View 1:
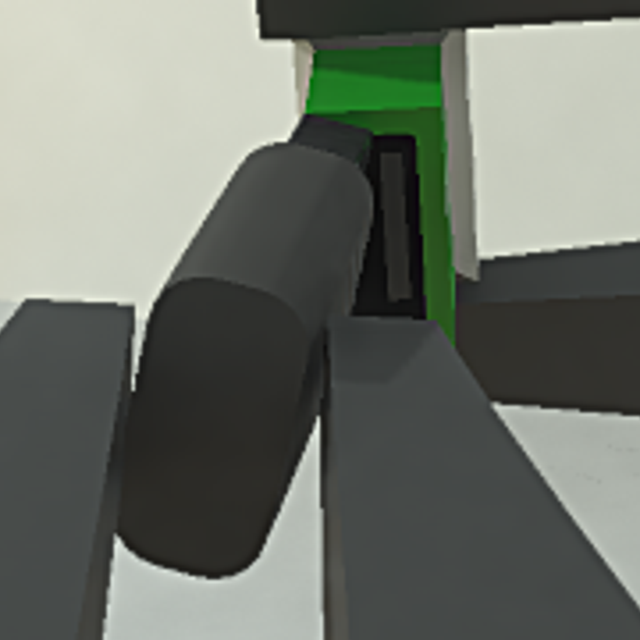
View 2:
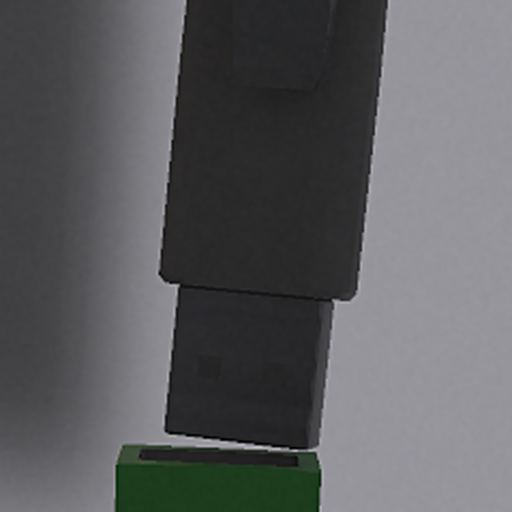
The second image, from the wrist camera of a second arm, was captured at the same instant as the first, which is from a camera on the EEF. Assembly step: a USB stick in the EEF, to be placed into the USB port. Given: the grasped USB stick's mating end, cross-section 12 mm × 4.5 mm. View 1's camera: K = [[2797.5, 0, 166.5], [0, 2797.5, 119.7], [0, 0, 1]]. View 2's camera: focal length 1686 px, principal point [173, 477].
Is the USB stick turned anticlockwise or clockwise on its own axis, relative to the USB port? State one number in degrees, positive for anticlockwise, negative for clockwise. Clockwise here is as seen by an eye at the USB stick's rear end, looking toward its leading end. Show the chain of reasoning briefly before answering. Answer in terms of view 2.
Across its leading end, its midline runs from [170, 432] to [313, 450]
Matched to the USB port, that would run from [167, 433] to [315, 448]
So it's rolled about 16° clockwise
Final answer: -16
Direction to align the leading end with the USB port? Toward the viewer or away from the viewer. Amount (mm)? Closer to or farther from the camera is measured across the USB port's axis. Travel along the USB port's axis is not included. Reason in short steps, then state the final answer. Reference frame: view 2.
View 2: leading end at [241, 441], USB port at [219, 457]
View 1: leading end at [318, 212], USB port at [380, 232]
Let g be the gap along the axis, d the offset away from view 2's camera, and s the offset to the right in view 2
s ≈ 1.7 mm
In view 2 it looks 1.4 mm out along the axis: 0.98 g + 0.19 d = 1.4
In view 1 it looks -3.8 mm across the axis (right is positive): -0.99 d - 0.12 s = -3.8
Solving: g = 0.7 mm, d = 3.6 mm
Final answer: 3.6 mm toward
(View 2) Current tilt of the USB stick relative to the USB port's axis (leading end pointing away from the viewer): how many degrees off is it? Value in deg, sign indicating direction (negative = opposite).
-6
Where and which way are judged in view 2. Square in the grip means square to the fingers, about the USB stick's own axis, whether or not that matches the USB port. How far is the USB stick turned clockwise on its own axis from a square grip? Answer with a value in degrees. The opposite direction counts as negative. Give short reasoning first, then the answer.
Across its leading end, its midline runs from [170, 432] to [313, 450]
Square in the fingers, that would run from [168, 432] to [314, 449]
So it's rolled about 9° clockwise
Final answer: 9
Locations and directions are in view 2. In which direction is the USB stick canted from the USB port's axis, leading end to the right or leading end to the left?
left
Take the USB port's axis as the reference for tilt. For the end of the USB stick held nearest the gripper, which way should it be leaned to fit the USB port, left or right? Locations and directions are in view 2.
left
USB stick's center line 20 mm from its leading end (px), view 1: [262, 321]
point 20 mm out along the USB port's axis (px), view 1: [371, 361]
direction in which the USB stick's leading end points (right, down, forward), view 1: [0.20, -0.26, 0.94]
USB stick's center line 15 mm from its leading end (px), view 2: [260, 254]
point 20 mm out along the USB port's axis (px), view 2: [230, 200]
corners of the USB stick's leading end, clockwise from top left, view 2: [162, 433], [178, 431], [319, 448], [307, 451]
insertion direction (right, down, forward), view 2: [-0.04, 0.98, 0.20]
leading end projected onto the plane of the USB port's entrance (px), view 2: [240, 450]
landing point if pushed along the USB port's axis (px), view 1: [318, 208]
